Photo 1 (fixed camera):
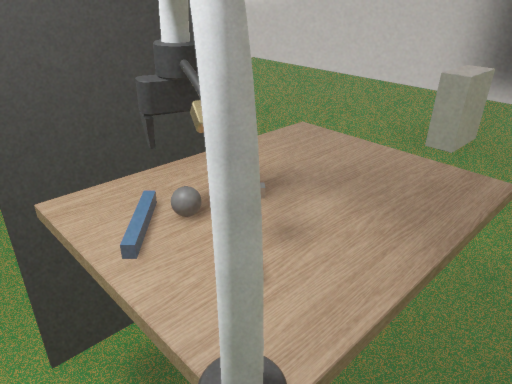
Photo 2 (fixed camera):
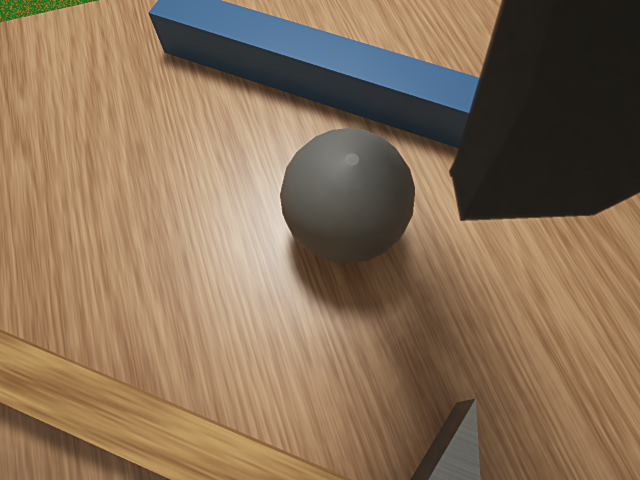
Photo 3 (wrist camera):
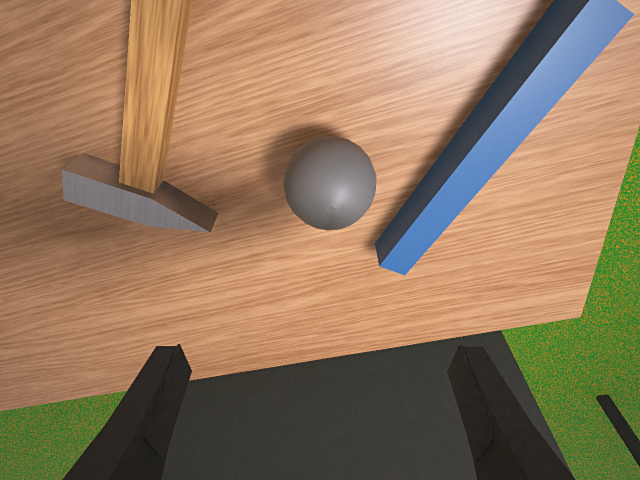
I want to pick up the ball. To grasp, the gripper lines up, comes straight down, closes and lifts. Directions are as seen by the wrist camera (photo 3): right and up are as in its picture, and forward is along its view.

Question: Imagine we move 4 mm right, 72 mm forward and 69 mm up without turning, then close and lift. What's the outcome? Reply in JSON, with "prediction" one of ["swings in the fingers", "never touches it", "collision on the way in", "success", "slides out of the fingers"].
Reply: {"prediction": "success"}

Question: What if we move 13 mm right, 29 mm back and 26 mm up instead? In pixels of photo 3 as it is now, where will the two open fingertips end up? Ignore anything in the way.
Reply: (191, 302) and (537, 303)

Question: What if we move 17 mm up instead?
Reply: (186, 312) and (452, 313)

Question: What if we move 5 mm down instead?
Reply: (186, 371) and (452, 372)

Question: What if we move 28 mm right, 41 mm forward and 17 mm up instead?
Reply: (277, 293) and (477, 294)

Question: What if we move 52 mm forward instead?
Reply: (226, 323) and (413, 323)

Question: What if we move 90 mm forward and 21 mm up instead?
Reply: (243, 275) and (396, 275)

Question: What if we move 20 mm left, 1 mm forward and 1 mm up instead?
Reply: (135, 354) and (398, 354)
